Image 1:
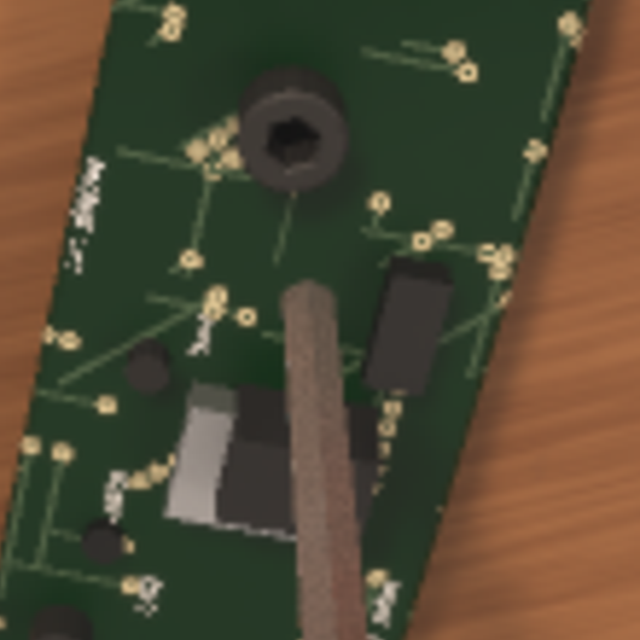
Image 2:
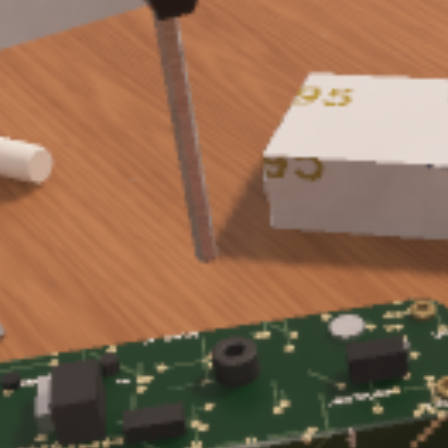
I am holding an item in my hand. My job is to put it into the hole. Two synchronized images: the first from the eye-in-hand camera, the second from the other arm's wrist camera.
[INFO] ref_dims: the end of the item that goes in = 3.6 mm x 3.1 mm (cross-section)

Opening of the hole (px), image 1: (292, 145)
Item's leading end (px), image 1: (308, 303)
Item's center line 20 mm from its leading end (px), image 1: (321, 475)
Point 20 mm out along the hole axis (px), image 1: (296, 274)
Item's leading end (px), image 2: (207, 257)
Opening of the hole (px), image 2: (233, 349)
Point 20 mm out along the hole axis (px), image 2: (217, 253)
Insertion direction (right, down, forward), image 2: [0.04, 0.81, 0.58]
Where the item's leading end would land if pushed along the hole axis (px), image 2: (223, 354)
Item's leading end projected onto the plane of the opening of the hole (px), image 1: (302, 170)
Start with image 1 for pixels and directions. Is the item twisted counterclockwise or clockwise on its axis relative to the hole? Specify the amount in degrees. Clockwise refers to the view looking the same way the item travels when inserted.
Unclear from this view: somewhere between 0° and 30° counterclockwise. A closer look or another angle would help.
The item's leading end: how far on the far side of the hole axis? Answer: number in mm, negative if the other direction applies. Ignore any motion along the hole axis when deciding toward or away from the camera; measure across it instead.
2
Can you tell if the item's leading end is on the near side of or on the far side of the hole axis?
Far side
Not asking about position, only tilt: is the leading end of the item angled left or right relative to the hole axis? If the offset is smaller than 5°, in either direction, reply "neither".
neither
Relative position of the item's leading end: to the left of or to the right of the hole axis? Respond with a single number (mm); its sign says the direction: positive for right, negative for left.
1
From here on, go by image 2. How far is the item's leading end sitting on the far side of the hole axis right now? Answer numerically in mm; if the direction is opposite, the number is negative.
-1
